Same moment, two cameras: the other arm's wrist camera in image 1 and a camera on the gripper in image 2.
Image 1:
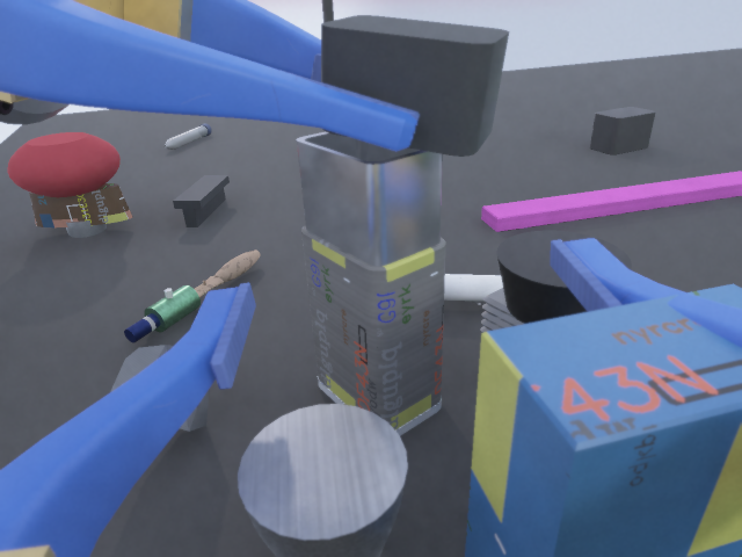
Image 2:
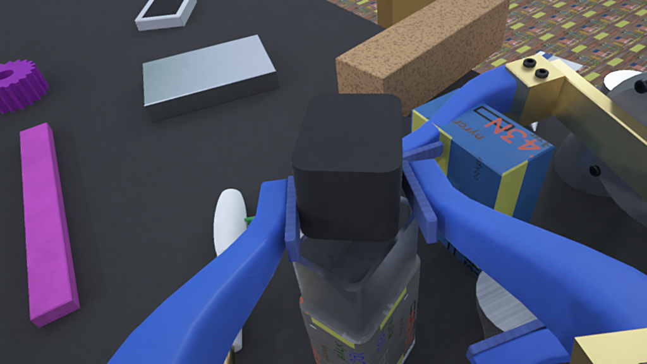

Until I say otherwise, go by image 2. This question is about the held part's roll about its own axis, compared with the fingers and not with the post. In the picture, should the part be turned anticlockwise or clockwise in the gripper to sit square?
anticlockwise
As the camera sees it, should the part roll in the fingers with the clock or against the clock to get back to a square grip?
against the clock
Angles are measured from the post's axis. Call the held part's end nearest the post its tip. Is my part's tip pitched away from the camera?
No.
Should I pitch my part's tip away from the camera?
Yes.
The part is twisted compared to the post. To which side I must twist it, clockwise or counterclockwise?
Clockwise
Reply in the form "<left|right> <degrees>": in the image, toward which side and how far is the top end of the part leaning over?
right 2.7
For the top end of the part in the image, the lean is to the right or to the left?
right
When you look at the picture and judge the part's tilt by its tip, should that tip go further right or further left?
The tip should go further right.
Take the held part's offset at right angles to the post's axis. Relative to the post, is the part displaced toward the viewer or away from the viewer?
Away from the viewer
